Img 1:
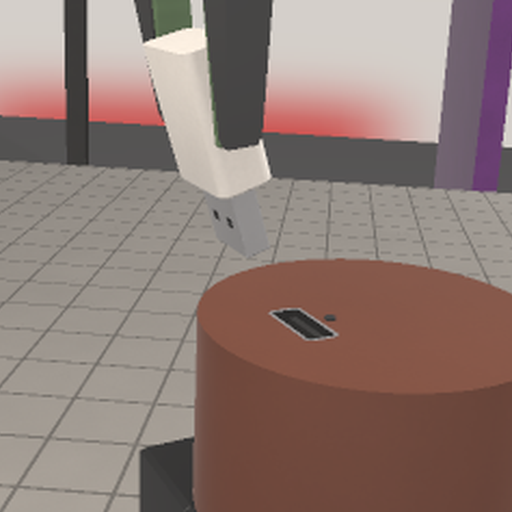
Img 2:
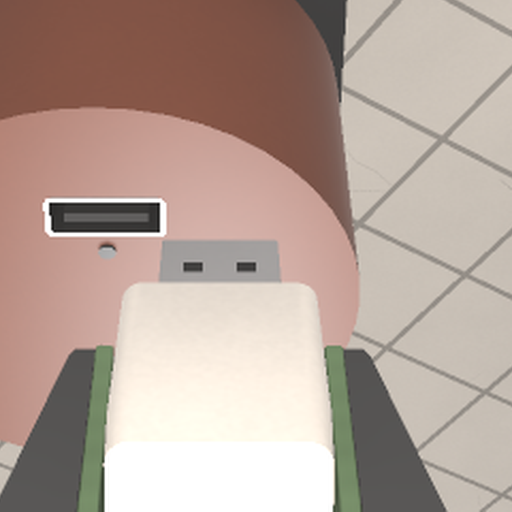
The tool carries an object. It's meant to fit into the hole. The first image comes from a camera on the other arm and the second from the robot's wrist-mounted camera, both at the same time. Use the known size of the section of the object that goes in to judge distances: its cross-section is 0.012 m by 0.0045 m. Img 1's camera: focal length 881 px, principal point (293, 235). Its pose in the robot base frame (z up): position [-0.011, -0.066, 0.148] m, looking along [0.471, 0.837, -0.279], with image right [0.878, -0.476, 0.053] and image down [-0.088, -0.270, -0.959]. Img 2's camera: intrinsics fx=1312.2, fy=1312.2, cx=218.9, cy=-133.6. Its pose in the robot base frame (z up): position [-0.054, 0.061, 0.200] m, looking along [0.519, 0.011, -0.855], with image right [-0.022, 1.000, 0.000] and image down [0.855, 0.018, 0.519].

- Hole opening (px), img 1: (302, 323)
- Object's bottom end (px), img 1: (243, 243)
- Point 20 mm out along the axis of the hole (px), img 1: (309, 204)
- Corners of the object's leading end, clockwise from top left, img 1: (216, 239), (238, 229), (271, 248), (247, 259)
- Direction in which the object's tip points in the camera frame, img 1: [0.22, 0.88, 0.42]
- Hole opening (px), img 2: (105, 217)
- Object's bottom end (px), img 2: (220, 258)
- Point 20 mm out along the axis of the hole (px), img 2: (90, 367)
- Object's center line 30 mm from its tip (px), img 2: (219, 448)
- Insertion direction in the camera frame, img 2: [0.00, -0.52, 0.85]
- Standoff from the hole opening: 10.4 mm
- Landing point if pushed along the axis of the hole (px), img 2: (220, 185)
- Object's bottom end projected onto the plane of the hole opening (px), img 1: (240, 301)
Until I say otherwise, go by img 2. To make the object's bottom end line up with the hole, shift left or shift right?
Left
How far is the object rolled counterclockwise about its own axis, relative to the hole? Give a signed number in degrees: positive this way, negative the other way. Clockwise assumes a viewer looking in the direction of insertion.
0
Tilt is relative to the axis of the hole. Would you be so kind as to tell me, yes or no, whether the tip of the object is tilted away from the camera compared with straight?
Yes
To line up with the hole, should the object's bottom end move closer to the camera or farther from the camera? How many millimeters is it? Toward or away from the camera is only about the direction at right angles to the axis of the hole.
Farther, 5.6 mm
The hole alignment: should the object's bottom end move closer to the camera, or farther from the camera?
Farther
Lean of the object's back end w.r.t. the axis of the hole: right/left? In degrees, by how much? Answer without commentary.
Left, 1°
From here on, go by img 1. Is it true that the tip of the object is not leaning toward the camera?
Yes
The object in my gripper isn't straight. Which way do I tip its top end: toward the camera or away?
Away from the camera.
